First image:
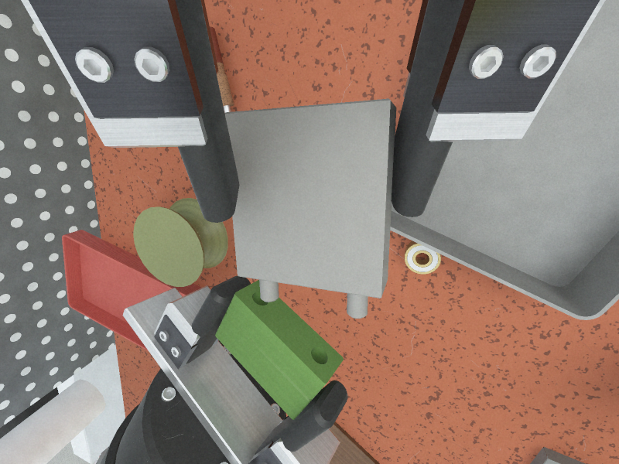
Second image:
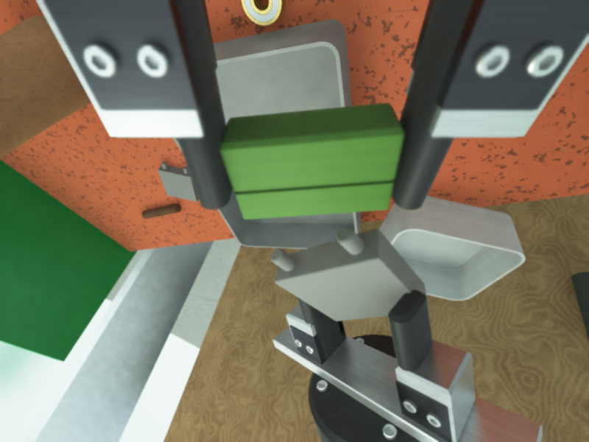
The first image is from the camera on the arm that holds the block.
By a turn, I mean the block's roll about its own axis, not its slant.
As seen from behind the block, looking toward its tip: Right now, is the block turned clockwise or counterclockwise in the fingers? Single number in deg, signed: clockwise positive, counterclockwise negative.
24
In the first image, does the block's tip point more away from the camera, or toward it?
away
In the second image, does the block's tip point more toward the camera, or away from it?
toward
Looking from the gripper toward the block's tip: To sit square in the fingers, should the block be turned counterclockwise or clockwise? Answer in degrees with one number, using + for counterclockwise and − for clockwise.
24
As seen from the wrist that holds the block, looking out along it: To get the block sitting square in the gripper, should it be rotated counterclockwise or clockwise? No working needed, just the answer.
counterclockwise
